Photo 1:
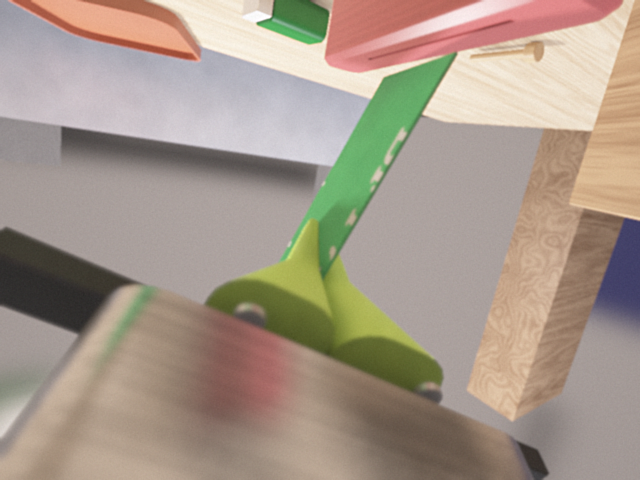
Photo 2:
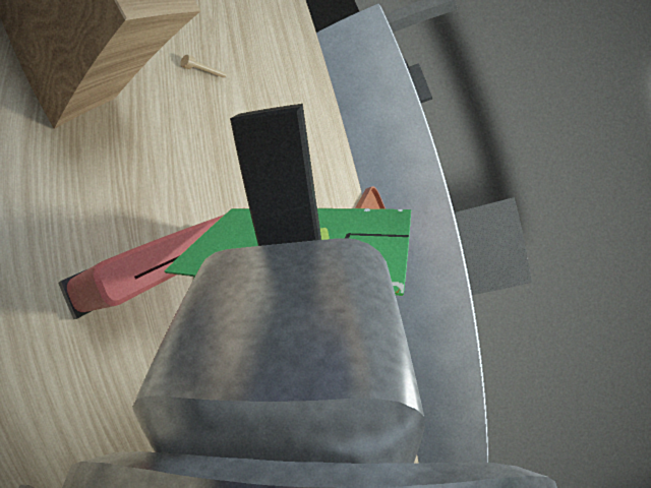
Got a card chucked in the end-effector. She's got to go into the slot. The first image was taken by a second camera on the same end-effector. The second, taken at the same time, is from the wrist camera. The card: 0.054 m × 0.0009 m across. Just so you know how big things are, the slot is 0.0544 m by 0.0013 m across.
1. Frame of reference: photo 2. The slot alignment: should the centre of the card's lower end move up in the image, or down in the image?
Down

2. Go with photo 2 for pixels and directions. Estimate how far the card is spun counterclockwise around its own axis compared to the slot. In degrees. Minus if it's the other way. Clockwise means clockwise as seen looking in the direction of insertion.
14

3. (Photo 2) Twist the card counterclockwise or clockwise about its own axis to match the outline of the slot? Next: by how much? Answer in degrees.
Clockwise, 14°

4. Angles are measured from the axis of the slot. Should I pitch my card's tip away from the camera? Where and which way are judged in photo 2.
Yes.

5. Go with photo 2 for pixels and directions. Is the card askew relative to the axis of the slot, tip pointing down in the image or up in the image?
Up

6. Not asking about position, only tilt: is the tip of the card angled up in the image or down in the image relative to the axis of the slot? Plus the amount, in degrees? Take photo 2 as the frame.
Up, 18°

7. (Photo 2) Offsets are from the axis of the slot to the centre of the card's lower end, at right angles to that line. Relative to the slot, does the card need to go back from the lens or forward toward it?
Forward toward the lens, 9.2 mm.

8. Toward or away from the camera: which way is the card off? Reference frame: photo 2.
Away from the camera
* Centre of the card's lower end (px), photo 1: [412, 67]
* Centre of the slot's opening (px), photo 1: [422, 44]
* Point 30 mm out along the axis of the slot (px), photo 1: [396, 166]
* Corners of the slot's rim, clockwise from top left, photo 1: [368, 58], [506, 20], [510, 22], [372, 59]
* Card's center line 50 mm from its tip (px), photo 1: [322, 222]
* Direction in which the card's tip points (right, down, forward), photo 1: [0.49, -0.85, -0.20]
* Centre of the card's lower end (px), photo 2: [201, 236]
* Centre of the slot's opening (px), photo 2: [185, 254]
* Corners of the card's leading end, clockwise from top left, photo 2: [165, 269], [229, 209], [230, 211], [166, 270]
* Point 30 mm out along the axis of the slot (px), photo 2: [232, 237]
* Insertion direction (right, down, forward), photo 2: [-0.85, 0.22, 0.48]
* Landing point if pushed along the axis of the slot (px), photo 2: [197, 237]
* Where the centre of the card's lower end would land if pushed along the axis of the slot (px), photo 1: [415, 55]
